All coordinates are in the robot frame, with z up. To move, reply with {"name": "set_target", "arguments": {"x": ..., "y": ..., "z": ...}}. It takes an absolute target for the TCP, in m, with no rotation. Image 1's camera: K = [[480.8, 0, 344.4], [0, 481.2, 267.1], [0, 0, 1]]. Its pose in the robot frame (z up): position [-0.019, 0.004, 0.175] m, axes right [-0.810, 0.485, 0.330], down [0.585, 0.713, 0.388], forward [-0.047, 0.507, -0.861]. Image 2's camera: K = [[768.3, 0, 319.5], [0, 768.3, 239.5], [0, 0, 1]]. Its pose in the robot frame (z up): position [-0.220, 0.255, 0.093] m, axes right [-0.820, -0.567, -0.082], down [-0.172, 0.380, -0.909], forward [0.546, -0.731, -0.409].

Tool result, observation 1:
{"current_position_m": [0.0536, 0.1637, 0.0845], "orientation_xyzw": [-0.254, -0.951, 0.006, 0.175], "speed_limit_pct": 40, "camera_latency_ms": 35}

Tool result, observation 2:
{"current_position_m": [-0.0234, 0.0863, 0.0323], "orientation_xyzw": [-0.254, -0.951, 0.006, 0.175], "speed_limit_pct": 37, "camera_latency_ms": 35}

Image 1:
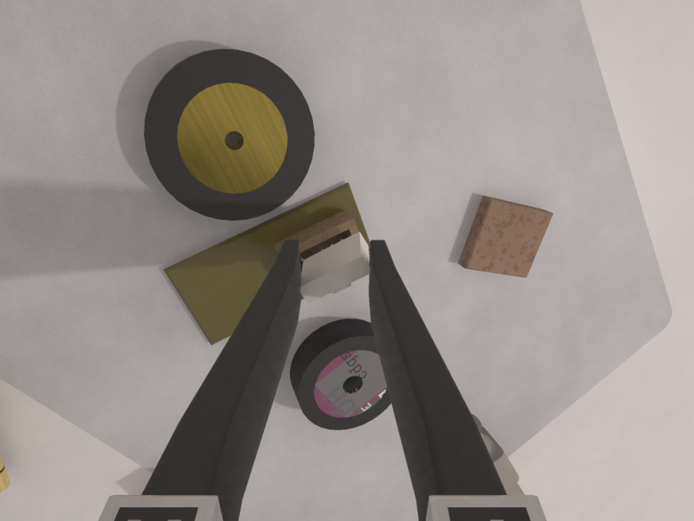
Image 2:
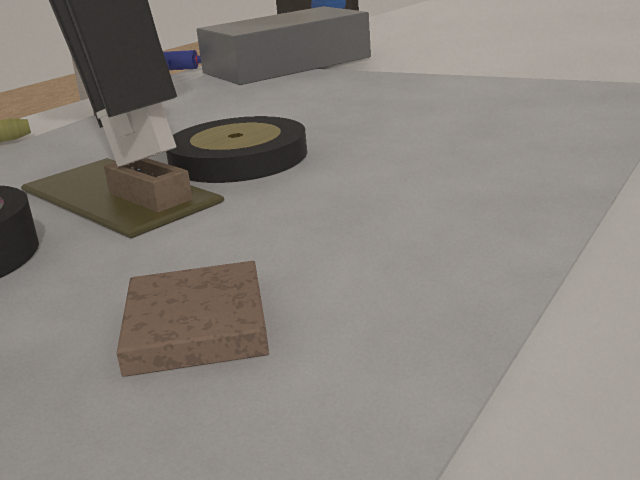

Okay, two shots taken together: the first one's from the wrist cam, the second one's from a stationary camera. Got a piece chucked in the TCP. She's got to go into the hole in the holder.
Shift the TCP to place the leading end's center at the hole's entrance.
{"name": "set_target", "arguments": {"x": -0.0200, "y": 0.0851, "z": 0.0280}}

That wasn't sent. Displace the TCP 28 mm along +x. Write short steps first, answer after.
Now at [-0.0234, 0.0863, 0.0323]
Move by [0.0280, 0.0000, 0.0000]
x: -0.0234 + 0.0280 = 0.0046
y: 0.0863 + 0.0000 = 0.0863
z: 0.0323 + 0.0000 = 0.0323
Answer: {"name": "set_target", "arguments": {"x": 0.0046, "y": 0.0863, "z": 0.0323}}

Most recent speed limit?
37%
